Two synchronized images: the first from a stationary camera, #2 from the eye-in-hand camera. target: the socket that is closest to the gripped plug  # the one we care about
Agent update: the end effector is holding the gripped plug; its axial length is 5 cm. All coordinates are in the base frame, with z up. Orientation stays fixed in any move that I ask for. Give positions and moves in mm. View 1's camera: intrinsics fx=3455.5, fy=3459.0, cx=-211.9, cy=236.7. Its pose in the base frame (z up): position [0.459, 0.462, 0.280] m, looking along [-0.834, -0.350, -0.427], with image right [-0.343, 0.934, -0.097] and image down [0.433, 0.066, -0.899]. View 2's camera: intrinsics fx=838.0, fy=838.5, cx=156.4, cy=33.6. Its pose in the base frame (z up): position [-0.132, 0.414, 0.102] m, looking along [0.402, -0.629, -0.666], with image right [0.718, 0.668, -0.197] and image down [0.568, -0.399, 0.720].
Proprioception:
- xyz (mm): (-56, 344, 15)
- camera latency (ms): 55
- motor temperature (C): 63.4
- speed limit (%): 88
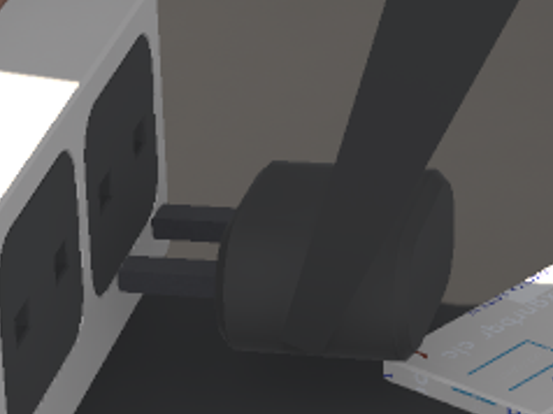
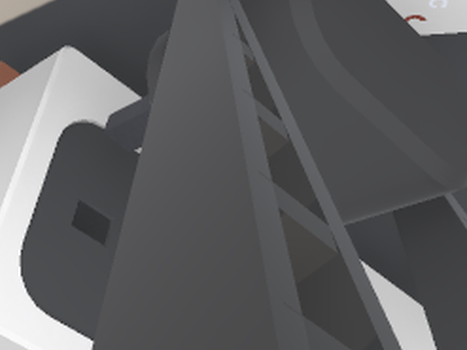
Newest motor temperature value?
63.4 C
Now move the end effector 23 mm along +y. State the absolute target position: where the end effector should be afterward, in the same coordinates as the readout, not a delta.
(-56, 367, 15)
